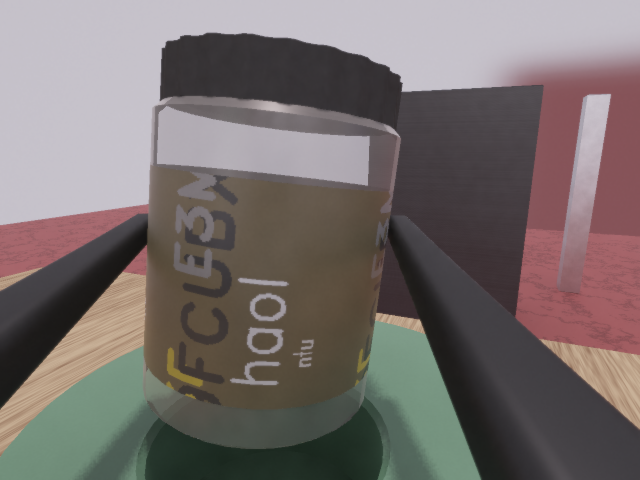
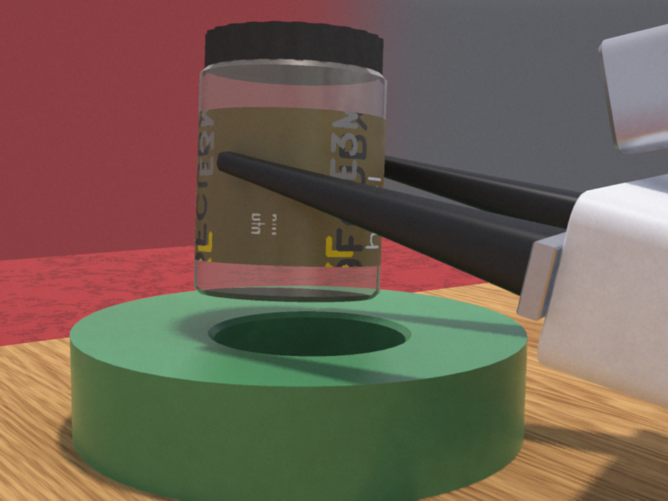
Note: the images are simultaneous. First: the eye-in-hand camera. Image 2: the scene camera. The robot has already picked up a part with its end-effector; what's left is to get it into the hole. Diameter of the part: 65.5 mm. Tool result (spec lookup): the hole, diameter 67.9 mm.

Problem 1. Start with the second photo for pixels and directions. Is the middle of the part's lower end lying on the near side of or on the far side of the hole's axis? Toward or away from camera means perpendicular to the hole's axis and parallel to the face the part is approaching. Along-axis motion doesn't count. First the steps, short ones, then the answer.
The second photo: leading end at (286, 294), hole at (309, 331)
The first photo: leading end at (258, 378), hole at (268, 432)
Let g be the gap along the axis, d the offset away from the second photo's camera, and s the offset to the right in the second photo
s ≈ -8.2 mm
In the second photo it looks 13.1 mm out along the axis: 0.98 g + 0.22 d = 13.1
In the first photo it looks -2.7 mm across the axis (right is positive): 0.91 d + 0.42 s = -2.7
Solving: g = 13.2 mm, d = 0.8 mm
Final answer: far side
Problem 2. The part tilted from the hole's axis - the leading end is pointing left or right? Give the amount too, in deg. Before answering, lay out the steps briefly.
Leading end at (286, 294)
50 mm back along its center line: (291, 152)
If it were straight, that would be at (287, 152)
The difference has a component of 3.6 px right
At about 2.87 px/mm, that's 3.6 / 2.87 = 1.3 mm
Its tail end leans asin(1.3 / 50) = 1° that way, so its leading end points left
Final answer: left, 1 deg
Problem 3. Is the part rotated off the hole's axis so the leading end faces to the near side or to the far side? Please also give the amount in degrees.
near side, 6 deg
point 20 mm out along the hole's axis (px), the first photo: (267, 372)
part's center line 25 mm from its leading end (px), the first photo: (265, 302)
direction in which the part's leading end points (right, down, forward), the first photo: [-0.11, 0.98, 0.18]
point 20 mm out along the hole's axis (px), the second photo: (310, 275)
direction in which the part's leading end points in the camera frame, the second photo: [-0.03, 1.00, 0.03]
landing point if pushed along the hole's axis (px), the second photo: (286, 330)
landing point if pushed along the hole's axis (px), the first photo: (259, 416)
